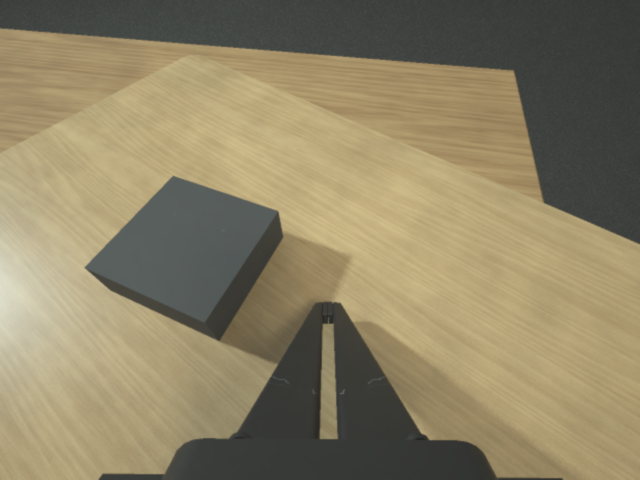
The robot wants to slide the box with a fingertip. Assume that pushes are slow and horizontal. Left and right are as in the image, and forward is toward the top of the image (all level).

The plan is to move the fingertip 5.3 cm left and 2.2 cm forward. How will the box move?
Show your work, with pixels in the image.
The push goes from (327, 306) to (231, 270).
In the image, it goes mostly left.
The center of mass is at (194, 250). Projected to the push's height, it's at (196, 254).
The push's line passes through the center of mass.
Pushing left, through the center of mass, slides it with almost no turn.
Answer: It slides along with almost no turn.

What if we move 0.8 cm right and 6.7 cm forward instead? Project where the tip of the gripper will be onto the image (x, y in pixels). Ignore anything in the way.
(338, 207)
